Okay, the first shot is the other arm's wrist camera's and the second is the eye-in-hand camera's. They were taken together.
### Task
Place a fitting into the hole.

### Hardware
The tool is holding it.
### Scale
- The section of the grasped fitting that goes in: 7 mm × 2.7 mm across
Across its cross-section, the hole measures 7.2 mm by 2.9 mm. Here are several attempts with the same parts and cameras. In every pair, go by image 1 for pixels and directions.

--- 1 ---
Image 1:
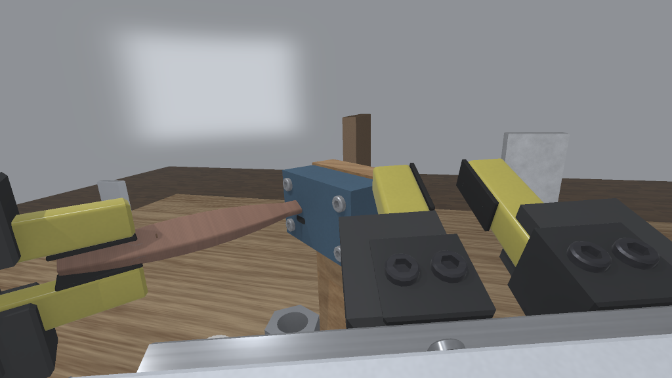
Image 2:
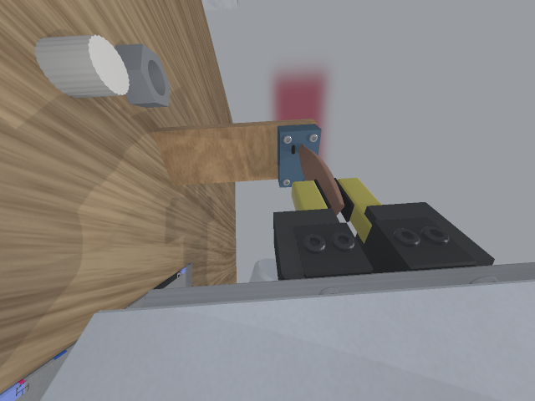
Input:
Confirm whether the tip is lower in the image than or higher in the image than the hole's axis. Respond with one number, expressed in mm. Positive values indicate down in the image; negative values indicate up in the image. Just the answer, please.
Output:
-5.6

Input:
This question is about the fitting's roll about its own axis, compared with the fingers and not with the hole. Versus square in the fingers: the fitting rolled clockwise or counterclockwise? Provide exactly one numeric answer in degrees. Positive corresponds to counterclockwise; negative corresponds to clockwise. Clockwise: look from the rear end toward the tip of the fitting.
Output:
-28

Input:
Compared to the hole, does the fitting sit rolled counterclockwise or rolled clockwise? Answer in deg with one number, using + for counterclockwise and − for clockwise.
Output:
-28
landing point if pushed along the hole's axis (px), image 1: (299, 206)
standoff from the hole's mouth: 0.3 mm

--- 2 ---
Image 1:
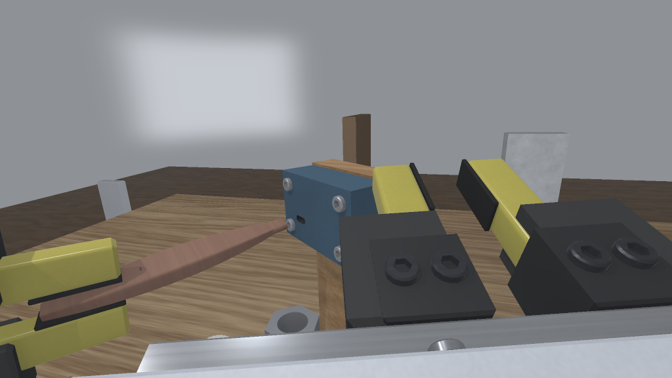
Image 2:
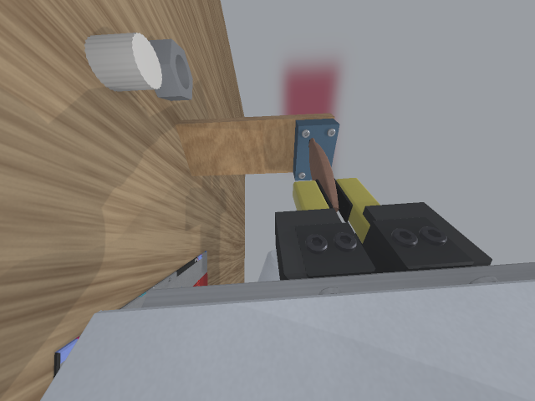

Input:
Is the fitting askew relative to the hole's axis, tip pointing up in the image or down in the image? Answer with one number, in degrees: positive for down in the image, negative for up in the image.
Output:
-4
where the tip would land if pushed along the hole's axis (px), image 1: (296, 219)
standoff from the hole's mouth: 6.3 mm

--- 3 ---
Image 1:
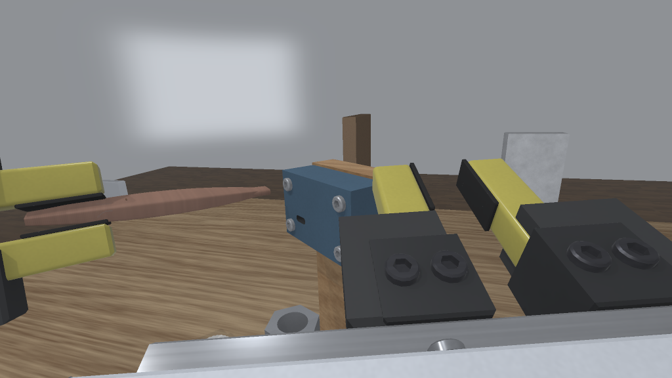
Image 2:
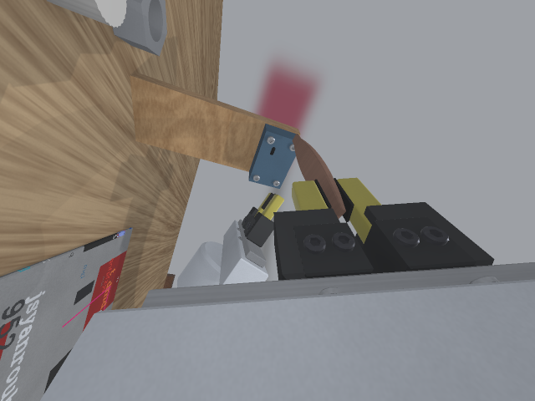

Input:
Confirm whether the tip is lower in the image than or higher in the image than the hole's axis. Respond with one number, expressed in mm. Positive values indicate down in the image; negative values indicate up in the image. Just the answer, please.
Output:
-15.8

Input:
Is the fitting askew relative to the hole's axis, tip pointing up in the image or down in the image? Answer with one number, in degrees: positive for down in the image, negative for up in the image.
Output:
+4
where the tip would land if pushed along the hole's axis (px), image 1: (279, 187)
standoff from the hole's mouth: 6.2 mm

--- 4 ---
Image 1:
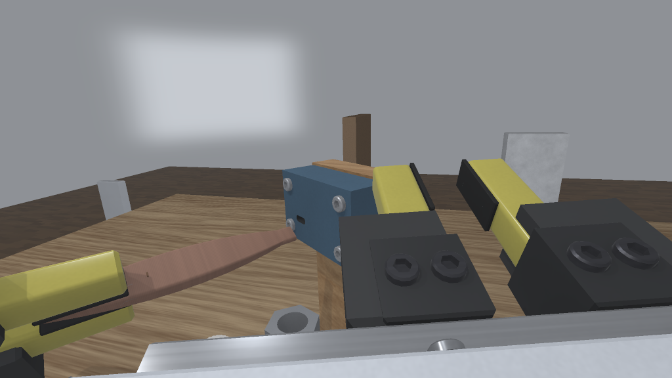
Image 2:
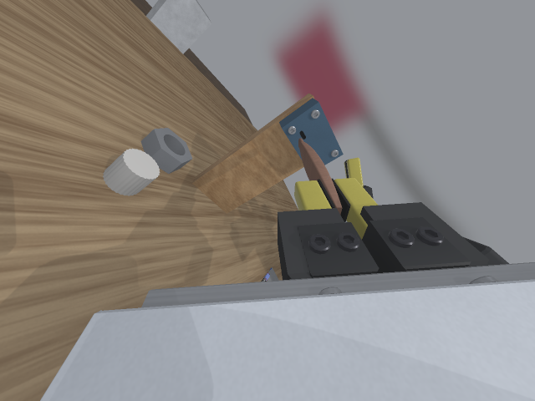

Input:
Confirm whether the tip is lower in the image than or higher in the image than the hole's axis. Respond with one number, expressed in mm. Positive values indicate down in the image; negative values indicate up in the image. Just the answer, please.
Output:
+4.5

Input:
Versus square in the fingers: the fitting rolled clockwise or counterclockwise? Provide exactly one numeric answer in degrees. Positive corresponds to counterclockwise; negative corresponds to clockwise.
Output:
0

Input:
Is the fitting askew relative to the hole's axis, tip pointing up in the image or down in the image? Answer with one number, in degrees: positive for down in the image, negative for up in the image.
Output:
-1

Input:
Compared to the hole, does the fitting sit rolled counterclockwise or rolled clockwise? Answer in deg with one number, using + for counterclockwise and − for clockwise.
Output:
-32
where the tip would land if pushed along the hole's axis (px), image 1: (303, 230)
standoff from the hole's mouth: 5.1 mm

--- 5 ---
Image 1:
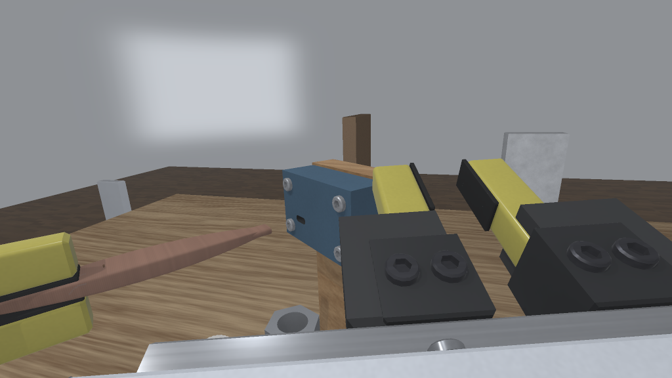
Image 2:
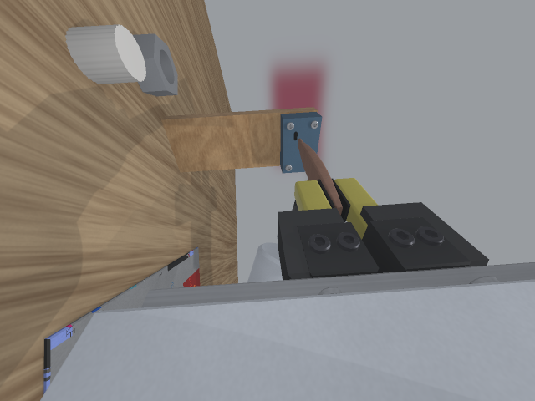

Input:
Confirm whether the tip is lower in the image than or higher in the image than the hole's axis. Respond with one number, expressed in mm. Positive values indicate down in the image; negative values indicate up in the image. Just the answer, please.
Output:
0.0

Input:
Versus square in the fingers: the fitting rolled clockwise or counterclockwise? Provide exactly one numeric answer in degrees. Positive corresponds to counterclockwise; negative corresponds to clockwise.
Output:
0

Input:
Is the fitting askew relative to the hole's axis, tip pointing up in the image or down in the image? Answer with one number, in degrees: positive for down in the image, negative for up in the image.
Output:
0

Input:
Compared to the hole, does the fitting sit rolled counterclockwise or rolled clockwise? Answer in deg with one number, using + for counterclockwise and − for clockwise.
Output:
0
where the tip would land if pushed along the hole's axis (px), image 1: (300, 219)
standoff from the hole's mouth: 15.0 mm

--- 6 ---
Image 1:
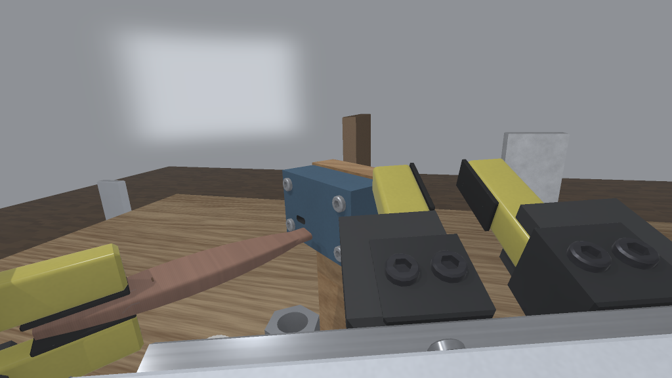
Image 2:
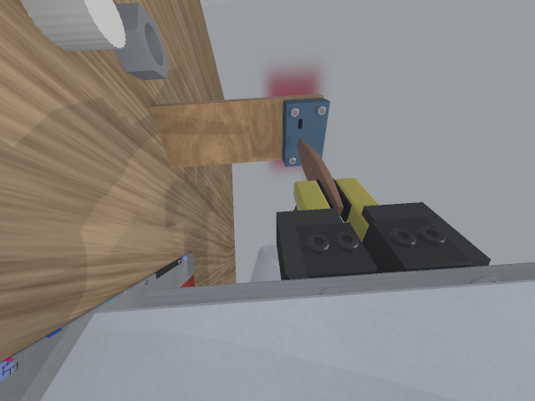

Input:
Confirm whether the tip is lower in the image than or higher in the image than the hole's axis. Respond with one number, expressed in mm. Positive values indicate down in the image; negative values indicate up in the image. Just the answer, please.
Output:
+6.1

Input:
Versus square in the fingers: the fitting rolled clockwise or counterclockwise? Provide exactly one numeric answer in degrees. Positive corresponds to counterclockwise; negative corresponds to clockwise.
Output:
-11

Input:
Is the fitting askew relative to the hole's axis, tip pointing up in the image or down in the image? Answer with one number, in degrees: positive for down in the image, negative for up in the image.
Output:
-2

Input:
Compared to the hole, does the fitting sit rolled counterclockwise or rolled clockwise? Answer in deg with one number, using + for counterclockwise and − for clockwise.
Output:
-11
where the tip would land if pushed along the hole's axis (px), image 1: (317, 230)
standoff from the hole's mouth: 4.5 mm
